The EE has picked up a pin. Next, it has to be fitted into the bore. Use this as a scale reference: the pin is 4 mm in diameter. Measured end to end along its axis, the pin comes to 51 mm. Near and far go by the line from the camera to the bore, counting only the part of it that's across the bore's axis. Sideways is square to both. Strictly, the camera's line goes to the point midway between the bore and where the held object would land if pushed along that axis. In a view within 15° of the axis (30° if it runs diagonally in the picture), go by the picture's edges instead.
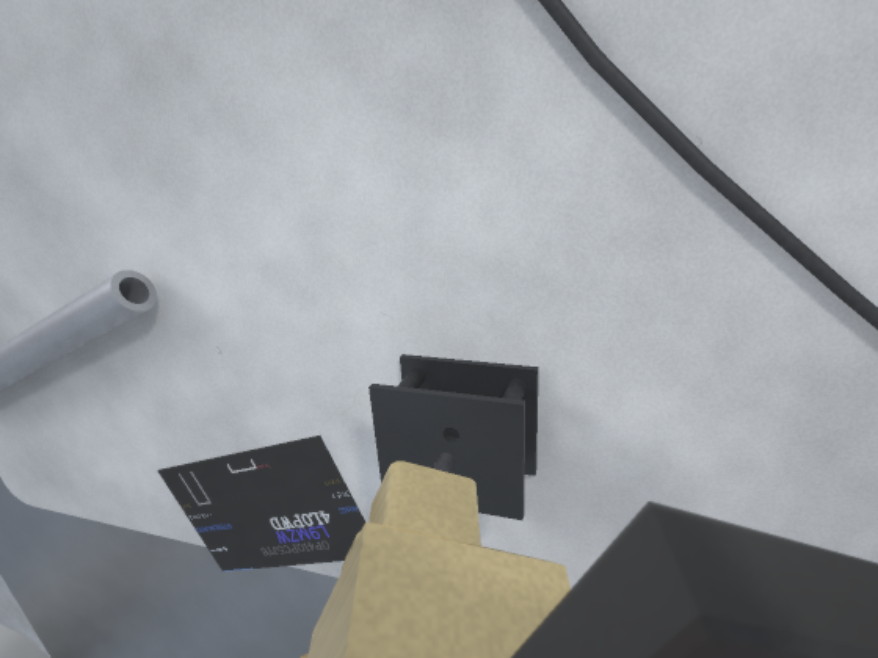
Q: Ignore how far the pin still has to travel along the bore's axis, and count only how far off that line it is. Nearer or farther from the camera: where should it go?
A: farther
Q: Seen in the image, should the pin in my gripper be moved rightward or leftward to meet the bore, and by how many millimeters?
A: Leftward, 2.2 mm
